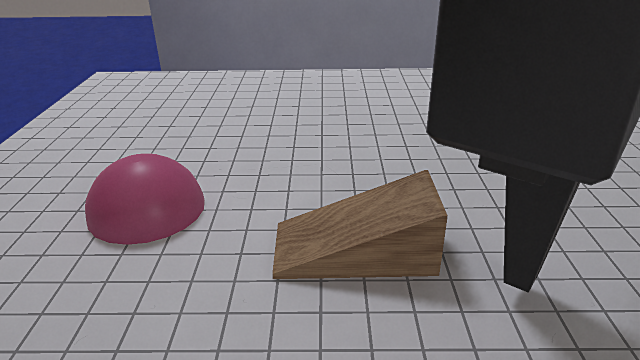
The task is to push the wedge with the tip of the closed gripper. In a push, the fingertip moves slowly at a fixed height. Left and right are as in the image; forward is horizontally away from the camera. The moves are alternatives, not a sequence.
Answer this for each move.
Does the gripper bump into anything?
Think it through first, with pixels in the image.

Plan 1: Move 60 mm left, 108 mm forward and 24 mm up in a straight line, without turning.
Path of the gripper's tip: [521, 279] to [360, 124]
Height above the table: 7 mm to 31 mm
After 42 mm, a finger hits the wedge at [436, 189].
Answer: Yes

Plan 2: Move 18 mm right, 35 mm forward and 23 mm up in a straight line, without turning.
Path of the gripper's tip: [521, 279] to [543, 188]
Height above the table: 7 mm to 31 mm
Nothing is in the way.
Answer: No

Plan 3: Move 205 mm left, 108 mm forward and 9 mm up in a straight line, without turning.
Path of the gripper's tip: [521, 279] to [119, 149]
Height above the table: 7 mm to 17 mm
After 25 mm, a finger hits the wedge at [446, 215].
Answer: Yes
